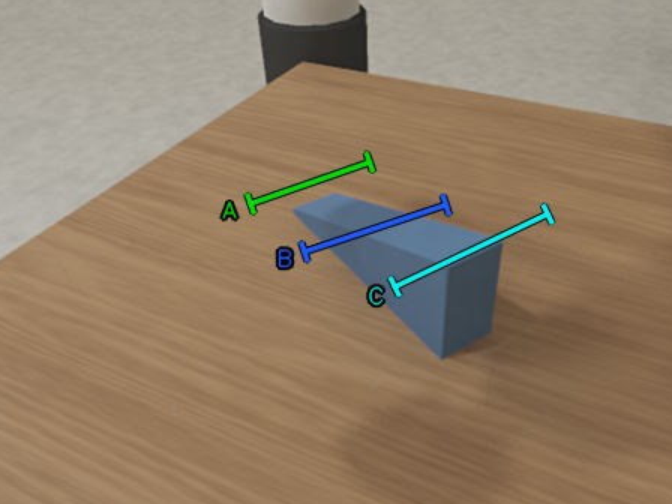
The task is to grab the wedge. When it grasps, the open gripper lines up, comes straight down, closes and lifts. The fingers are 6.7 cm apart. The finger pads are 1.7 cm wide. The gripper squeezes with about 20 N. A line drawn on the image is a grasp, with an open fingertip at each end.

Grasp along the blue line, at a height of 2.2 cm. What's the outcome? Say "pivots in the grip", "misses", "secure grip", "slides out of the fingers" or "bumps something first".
secure grip
